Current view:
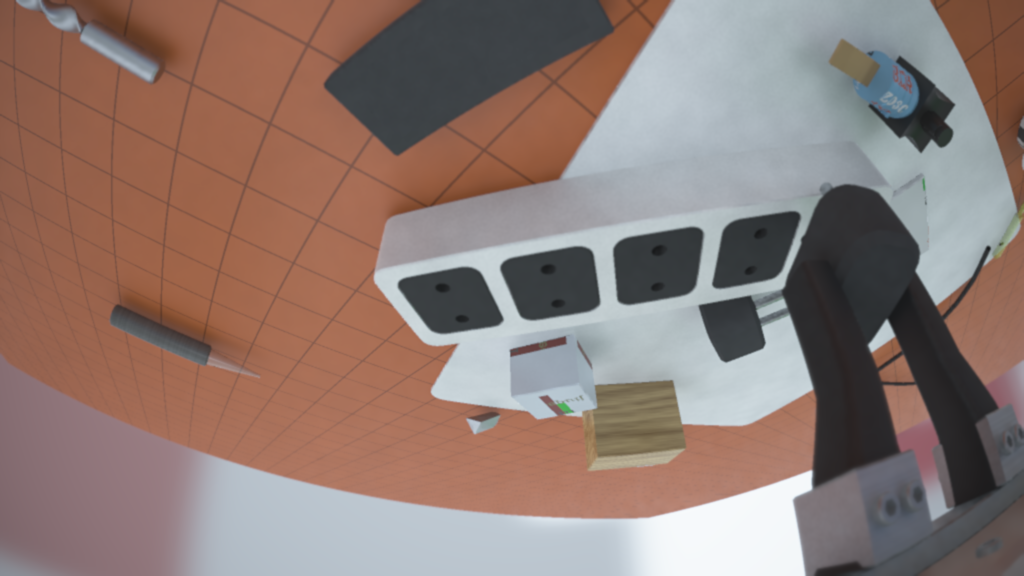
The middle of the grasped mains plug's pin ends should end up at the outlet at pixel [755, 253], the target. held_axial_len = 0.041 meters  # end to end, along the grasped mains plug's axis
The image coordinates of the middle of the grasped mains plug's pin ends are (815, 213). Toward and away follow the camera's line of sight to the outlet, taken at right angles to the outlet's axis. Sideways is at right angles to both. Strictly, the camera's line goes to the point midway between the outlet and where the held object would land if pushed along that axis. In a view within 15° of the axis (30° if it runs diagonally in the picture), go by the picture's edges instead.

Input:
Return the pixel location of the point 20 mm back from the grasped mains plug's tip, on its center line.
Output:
(837, 253)

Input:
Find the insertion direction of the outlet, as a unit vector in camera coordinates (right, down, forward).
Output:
[-0.02, -0.80, 0.60]

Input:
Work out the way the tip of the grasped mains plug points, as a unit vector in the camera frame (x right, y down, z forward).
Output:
[0.21, -0.67, 0.71]

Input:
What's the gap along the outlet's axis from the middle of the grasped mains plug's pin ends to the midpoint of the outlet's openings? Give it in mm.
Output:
2.3 mm

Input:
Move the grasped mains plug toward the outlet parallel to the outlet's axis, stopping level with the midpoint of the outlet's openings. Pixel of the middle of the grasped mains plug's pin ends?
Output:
(812, 208)

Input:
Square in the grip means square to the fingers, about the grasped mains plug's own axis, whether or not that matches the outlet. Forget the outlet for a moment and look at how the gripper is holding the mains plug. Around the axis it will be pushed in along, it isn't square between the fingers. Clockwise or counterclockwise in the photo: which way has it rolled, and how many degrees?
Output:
counterclockwise, 3 degrees

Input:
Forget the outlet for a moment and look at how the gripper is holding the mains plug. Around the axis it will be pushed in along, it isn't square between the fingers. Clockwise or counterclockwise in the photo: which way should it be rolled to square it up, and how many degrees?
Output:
clockwise, 3 degrees

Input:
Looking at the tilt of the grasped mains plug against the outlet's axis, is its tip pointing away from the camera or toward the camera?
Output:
away

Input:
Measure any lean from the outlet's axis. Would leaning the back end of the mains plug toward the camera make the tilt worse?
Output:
Yes

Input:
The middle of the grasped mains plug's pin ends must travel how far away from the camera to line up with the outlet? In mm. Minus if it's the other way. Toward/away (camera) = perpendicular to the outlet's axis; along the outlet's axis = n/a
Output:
+5.2

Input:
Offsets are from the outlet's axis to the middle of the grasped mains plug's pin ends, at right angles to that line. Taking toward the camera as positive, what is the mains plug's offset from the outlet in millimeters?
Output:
5.2 mm

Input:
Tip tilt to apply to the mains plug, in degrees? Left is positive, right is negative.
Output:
+2°

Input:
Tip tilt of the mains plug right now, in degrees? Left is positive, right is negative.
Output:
-2°

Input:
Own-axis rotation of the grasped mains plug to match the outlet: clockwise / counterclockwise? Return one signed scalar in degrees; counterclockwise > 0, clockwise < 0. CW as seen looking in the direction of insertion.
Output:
+10

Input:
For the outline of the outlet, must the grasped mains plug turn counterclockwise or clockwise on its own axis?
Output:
counterclockwise

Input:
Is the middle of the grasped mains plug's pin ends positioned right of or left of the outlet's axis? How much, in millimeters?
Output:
24.3 mm right
